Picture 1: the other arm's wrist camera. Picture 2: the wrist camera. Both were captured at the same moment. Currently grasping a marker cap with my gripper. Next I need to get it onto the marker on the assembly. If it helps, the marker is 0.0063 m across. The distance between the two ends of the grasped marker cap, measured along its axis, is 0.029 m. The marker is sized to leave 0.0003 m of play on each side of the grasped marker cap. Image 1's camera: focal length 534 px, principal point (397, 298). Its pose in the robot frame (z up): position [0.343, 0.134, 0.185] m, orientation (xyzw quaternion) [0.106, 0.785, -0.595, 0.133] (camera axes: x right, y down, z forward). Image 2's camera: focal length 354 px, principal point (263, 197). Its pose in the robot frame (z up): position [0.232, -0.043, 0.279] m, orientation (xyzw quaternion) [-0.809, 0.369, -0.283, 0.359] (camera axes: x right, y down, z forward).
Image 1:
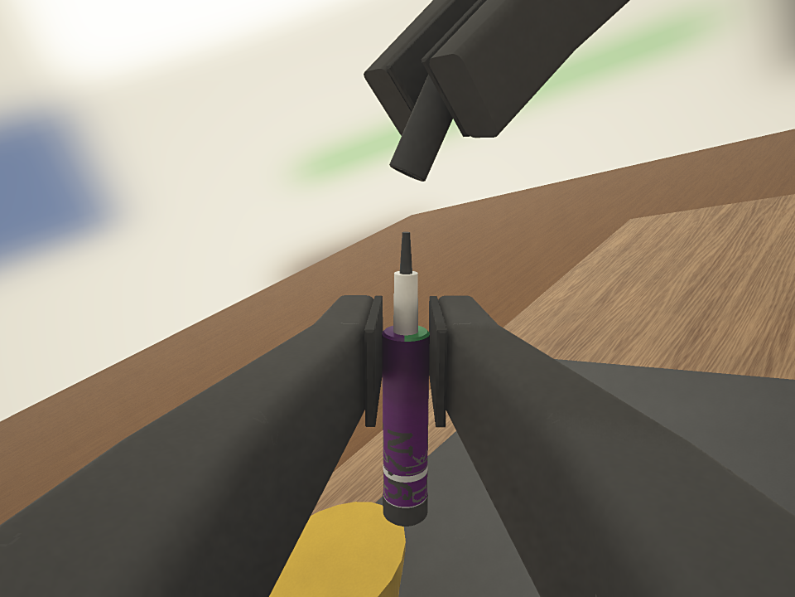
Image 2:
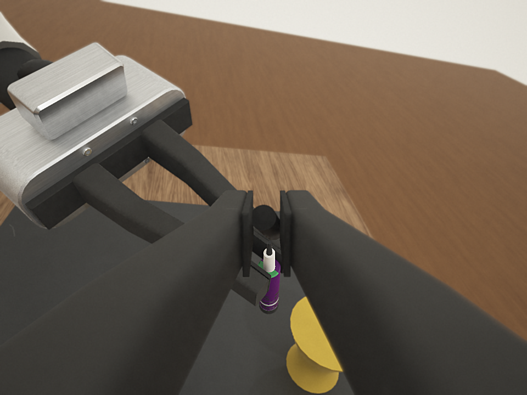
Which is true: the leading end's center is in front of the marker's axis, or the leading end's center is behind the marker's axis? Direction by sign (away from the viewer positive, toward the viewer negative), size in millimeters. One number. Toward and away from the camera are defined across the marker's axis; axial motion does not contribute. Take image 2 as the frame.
-1.4

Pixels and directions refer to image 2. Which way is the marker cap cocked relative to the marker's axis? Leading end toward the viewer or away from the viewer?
away

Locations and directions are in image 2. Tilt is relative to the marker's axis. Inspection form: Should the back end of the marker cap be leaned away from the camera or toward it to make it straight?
The back end should be leaned 24.2° away from the camera.

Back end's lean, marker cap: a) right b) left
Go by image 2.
b
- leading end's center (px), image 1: (406, 173)
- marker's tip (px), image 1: (406, 232)
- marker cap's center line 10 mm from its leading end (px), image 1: (424, 134)
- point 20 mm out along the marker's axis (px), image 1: (406, 145)
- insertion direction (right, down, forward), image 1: [0.00, 0.96, 0.27]
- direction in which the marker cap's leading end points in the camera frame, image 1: [-0.41, 0.90, 0.12]
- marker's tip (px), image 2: (269, 242)
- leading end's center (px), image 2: (273, 229)
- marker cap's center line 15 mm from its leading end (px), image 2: (268, 223)
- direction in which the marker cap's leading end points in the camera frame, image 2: [0.15, 0.24, 0.96]
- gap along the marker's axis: 13.5 mm
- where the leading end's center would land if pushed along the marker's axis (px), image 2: (273, 245)
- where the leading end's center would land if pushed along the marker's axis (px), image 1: (406, 231)

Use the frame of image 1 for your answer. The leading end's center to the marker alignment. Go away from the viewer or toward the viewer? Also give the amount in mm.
2.2 mm toward

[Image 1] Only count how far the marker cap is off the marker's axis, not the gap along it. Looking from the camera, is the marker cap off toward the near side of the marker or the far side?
Far side
